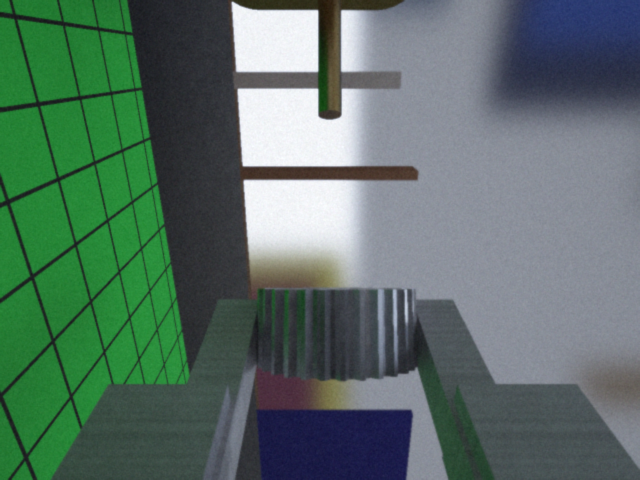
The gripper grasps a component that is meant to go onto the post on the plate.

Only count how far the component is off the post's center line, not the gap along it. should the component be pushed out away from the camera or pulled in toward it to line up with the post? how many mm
pulled in toward the camera, 2.2 mm

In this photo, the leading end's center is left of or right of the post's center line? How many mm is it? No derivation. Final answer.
right, 1.3 mm

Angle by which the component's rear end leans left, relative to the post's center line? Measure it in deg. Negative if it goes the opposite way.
0

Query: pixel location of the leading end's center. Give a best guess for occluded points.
(336, 288)

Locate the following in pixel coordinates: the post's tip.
(329, 115)

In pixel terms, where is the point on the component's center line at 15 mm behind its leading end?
(336, 355)

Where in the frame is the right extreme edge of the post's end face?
(341, 115)

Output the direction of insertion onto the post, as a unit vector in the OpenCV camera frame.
[0.00, -0.99, 0.11]

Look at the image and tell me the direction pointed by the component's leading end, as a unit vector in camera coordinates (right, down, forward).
[0.00, -0.99, 0.11]

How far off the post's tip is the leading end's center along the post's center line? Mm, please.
40.5 mm

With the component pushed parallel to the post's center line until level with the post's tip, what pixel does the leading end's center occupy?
(335, 118)
